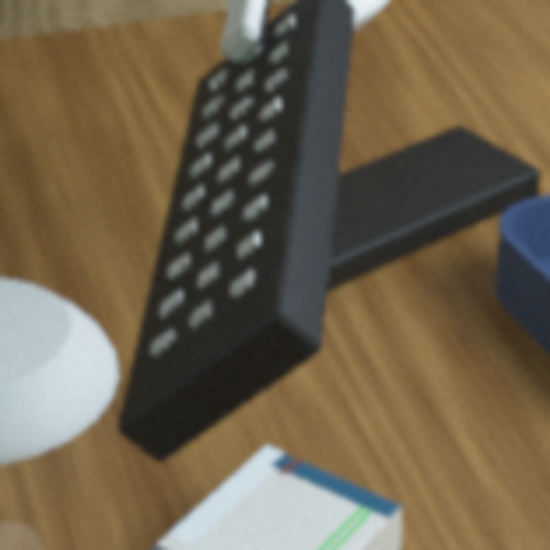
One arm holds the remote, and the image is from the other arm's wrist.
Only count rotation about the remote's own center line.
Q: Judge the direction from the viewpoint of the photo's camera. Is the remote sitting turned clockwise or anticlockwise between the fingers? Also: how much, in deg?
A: clockwise, 6°
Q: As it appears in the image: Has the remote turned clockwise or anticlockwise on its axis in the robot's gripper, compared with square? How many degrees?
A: clockwise, 6°
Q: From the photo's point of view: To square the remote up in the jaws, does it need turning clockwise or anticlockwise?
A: anticlockwise
